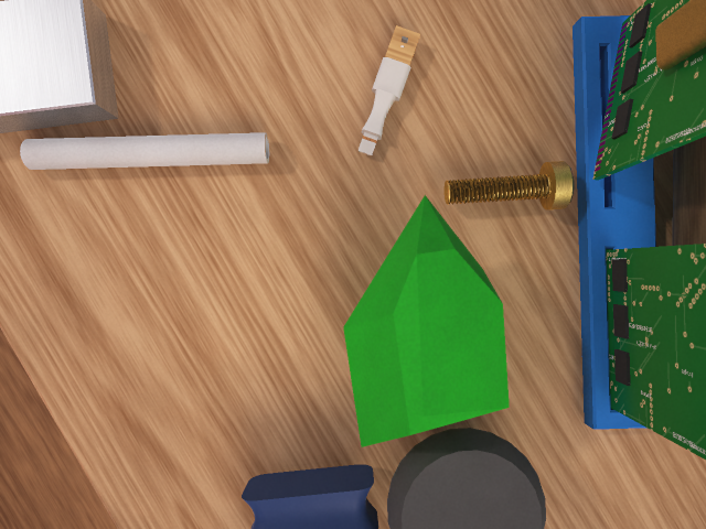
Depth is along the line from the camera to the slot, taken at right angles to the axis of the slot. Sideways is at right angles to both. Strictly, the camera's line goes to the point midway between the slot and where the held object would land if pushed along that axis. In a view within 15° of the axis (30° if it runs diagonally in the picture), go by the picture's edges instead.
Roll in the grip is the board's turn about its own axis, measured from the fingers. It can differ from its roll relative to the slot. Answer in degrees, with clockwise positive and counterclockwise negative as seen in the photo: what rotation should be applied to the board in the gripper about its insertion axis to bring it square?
-13°

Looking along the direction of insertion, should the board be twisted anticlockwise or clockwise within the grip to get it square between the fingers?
anticlockwise

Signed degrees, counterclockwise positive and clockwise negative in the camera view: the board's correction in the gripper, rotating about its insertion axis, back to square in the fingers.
13°

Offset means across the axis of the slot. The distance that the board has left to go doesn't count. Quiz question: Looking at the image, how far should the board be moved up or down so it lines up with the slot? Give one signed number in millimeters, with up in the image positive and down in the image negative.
-6 mm

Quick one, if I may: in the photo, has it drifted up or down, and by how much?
Up, 6 mm

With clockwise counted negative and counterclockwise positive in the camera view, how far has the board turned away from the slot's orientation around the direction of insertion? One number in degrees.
-13°

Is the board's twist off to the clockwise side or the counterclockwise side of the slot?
clockwise

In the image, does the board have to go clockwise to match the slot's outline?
No.
